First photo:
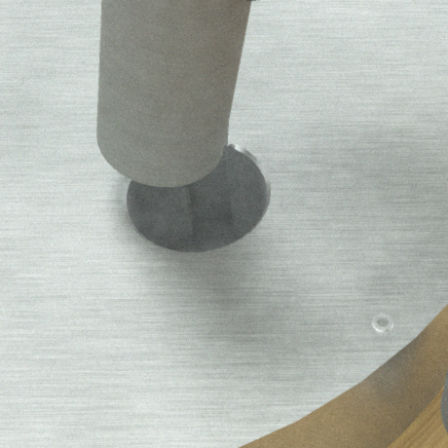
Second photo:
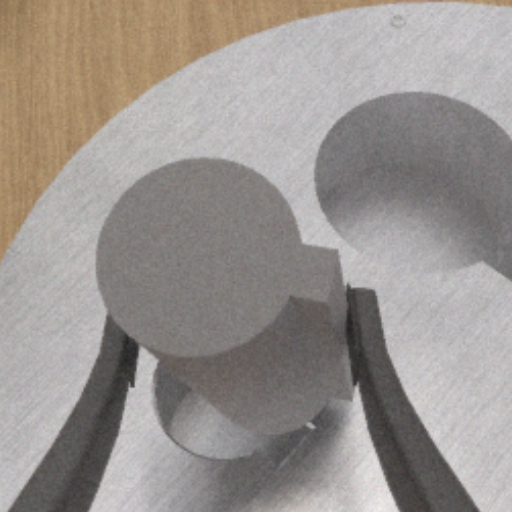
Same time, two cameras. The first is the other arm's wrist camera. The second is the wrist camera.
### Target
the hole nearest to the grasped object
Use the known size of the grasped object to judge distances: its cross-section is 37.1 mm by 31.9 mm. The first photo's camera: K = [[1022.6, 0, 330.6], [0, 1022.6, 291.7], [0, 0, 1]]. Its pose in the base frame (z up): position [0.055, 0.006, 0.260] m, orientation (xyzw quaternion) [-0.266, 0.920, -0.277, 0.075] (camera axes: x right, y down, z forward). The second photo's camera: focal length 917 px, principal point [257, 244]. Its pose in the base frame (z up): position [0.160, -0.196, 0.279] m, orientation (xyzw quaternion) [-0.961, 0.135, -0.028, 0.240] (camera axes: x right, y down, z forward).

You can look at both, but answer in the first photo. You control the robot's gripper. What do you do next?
Swing the grasped object's back end 12° to the left, pivoting on its tip. Twist it 29° clockwise, as seen from its back end. Move the grasped object 6 mm to the right and 10 mm nearer to the camera. Then guide it straight in.
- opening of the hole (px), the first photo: [196, 192]
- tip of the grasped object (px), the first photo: [161, 137]
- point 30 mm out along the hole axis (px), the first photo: [183, 111]
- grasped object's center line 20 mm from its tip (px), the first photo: [167, 81]
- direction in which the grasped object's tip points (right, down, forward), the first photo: [-0.21, 0.55, 0.81]
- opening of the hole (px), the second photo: [225, 388]
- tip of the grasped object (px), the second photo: [271, 369]
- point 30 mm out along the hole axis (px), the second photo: [219, 344]
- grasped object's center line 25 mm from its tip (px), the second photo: [257, 347]
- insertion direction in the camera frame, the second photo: [0.01, 0.47, 0.88]
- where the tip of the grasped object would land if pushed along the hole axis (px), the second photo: [271, 385]
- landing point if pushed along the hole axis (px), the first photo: [166, 167]
